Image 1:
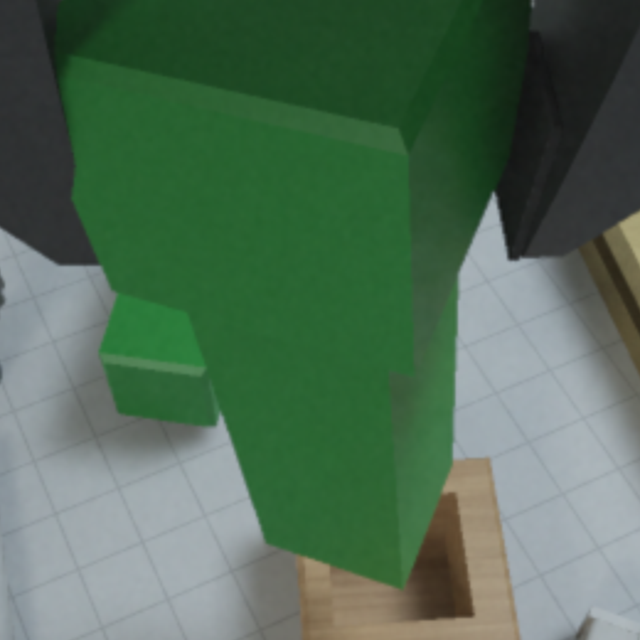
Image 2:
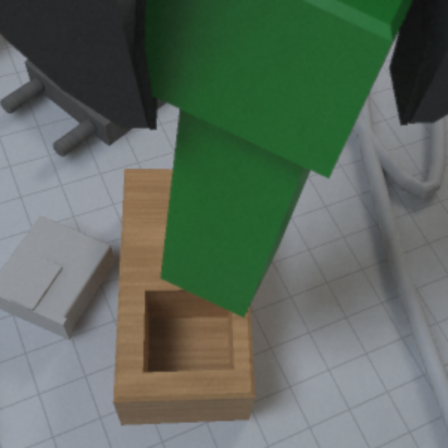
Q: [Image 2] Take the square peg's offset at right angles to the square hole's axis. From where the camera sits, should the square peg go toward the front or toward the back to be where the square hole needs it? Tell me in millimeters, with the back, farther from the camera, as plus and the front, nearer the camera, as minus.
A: -4.5 mm
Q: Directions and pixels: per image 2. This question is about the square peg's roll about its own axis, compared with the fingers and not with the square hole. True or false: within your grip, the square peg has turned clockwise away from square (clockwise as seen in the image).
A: True
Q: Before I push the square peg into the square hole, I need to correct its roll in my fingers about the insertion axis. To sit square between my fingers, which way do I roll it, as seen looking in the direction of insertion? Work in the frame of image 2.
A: Counterclockwise
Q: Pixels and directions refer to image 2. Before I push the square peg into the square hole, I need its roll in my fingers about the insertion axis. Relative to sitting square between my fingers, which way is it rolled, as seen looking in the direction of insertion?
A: Clockwise
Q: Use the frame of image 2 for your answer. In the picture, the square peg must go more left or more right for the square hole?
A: More left
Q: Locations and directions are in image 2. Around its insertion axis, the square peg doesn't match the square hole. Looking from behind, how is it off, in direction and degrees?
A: Clockwise by 26°
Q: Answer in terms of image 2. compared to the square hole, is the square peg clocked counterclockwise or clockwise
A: clockwise
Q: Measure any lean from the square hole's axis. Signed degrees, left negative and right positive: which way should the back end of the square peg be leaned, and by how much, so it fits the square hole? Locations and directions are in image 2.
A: -5°
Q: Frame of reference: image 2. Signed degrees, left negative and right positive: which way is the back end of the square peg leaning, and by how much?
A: +5°
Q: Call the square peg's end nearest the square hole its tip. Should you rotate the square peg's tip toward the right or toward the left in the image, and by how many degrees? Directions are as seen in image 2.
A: Toward the right, 5°
